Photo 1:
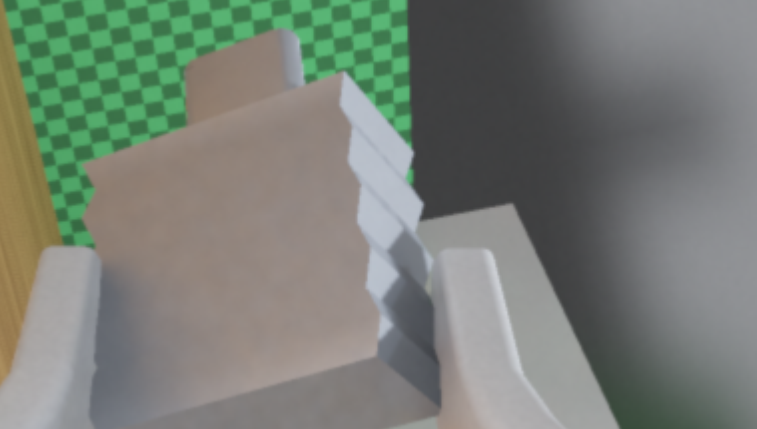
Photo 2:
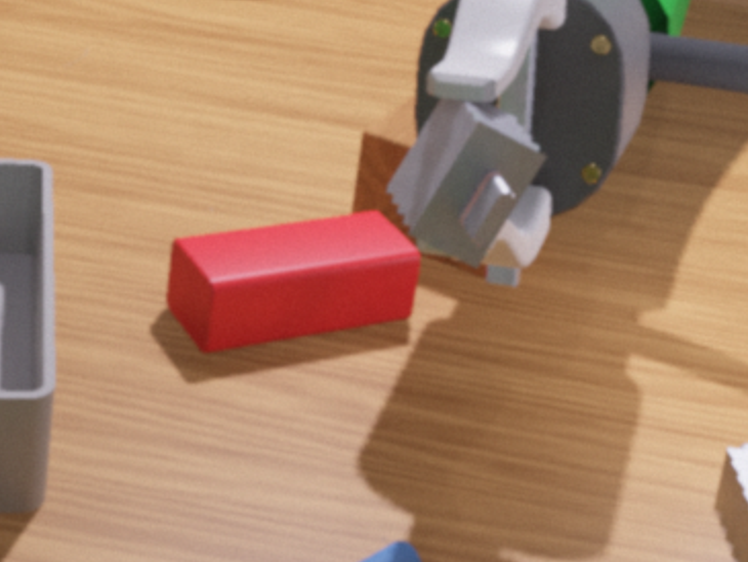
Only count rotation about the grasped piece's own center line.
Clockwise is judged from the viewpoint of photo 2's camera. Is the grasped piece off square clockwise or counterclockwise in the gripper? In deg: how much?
Clockwise, 27°
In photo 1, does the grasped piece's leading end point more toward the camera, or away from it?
Away
